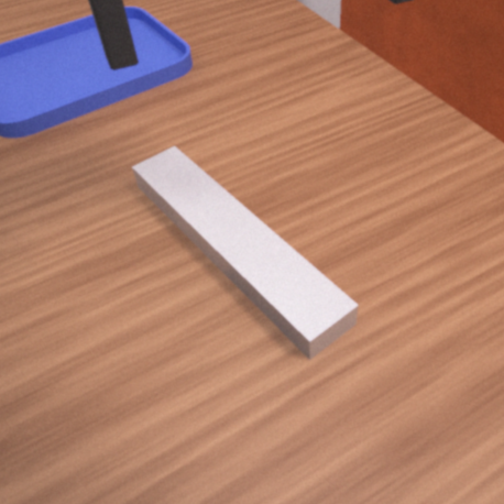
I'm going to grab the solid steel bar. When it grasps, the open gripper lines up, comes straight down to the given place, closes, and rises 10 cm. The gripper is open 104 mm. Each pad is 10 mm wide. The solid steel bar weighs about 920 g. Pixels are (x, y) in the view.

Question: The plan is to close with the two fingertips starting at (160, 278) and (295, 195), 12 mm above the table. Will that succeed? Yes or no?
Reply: Yes
